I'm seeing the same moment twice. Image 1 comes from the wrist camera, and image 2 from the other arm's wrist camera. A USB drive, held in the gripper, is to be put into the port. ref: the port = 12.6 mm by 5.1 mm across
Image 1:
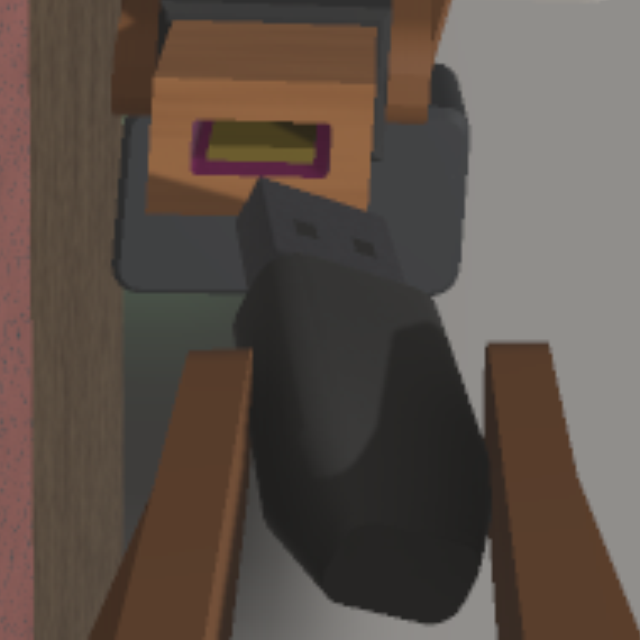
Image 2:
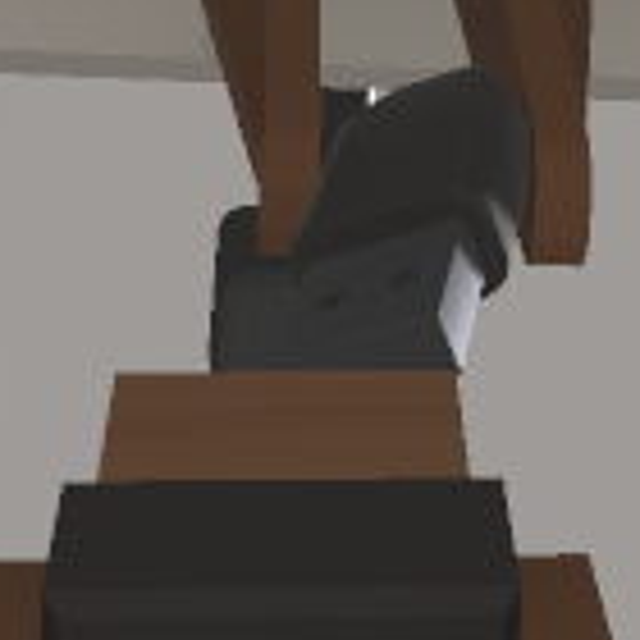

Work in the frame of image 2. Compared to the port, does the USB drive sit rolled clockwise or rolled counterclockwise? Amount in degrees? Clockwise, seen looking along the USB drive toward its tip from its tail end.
Clockwise, 24°

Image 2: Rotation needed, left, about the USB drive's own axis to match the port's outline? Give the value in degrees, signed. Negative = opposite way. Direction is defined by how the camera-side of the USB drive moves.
-24

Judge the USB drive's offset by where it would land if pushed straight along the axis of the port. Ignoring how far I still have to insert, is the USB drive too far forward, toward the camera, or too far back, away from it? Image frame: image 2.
It's too far back.

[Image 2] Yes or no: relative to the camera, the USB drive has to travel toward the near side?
Yes

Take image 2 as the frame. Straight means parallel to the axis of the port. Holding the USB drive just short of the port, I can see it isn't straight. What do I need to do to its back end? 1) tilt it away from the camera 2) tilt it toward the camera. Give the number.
1

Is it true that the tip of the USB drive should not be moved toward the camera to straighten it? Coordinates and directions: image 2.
No

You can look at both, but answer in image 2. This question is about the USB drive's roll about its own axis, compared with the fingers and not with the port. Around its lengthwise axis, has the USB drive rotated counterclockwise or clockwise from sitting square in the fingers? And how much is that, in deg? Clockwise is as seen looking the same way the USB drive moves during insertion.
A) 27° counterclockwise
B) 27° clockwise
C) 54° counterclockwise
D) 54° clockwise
B

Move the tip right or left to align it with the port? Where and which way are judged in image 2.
Left

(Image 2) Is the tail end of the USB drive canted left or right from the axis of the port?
Right

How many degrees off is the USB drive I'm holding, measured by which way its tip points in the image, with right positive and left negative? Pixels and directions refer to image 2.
-12°
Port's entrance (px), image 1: (260, 148)
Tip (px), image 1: (310, 219)
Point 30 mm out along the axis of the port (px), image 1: (227, 350)
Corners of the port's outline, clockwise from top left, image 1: (192, 119), (332, 123), (328, 178), (189, 174)
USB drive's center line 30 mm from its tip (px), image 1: (385, 506)
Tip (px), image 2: (364, 370)
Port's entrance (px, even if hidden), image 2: (284, 474)
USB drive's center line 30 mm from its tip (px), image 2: (436, 139)
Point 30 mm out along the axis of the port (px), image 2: (288, 243)
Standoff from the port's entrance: 12.8 mm
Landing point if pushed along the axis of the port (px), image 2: (370, 481)
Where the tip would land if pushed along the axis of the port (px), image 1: (317, 145)
